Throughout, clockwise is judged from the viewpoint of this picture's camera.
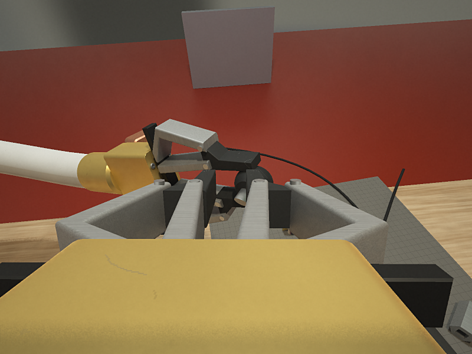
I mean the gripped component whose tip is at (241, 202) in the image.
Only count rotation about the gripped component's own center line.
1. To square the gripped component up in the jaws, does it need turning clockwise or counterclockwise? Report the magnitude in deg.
24.3 degrees counterclockwise
